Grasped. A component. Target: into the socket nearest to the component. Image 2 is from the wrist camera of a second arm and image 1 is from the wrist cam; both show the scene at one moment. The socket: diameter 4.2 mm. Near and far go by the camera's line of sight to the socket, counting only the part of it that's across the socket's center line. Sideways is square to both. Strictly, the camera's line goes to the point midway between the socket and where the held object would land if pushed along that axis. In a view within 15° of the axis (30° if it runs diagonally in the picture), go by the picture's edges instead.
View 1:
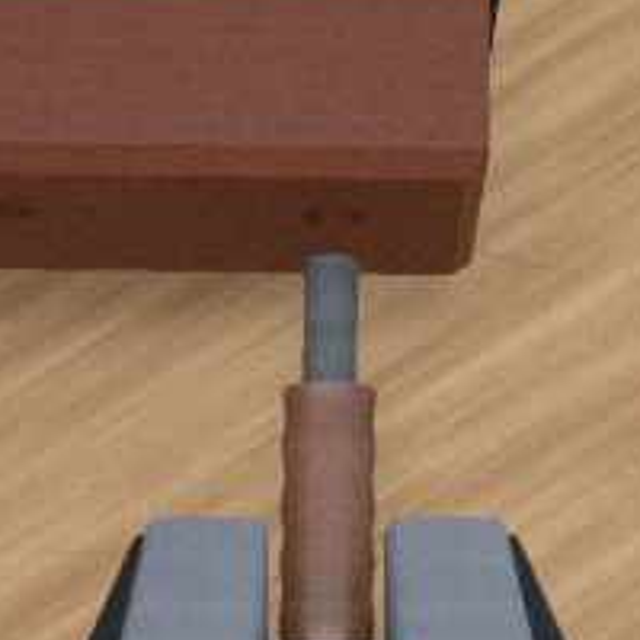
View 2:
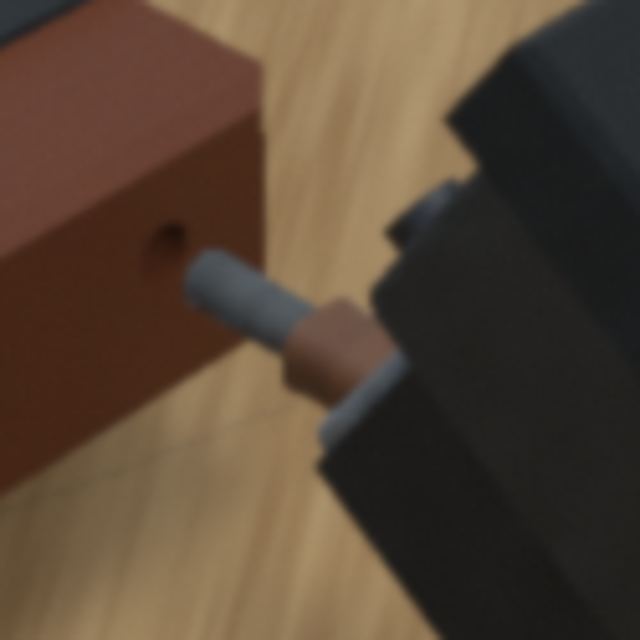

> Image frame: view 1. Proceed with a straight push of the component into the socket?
Yes. It's lined up and straight, so push it straight in.
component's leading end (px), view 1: (331, 263)
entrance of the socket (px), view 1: (332, 217)
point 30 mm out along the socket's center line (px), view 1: (326, 621)
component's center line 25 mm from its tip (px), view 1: (326, 602)
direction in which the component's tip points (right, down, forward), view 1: [0.01, -0.96, 0.29]
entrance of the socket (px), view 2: (164, 252)
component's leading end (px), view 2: (204, 277)
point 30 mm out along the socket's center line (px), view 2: (521, 463)
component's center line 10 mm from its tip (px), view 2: (319, 344)
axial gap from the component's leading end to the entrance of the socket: 3.6 mm
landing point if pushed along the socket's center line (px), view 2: (164, 253)
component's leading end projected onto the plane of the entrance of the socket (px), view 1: (332, 217)
